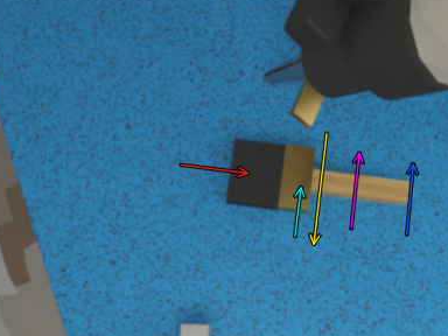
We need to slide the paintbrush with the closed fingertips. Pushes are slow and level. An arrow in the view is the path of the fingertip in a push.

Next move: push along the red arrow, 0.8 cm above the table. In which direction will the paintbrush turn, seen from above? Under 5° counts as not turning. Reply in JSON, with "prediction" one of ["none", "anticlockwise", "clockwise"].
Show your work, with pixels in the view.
The push goes from (181, 164) to (247, 173).
In the view, it goes mostly right.
The center of mass is at (301, 180).
The push's line passes through the center of mass.
Pushing right, through the center of mass, slides it with almost no turn.
Answer: {"prediction": "none"}
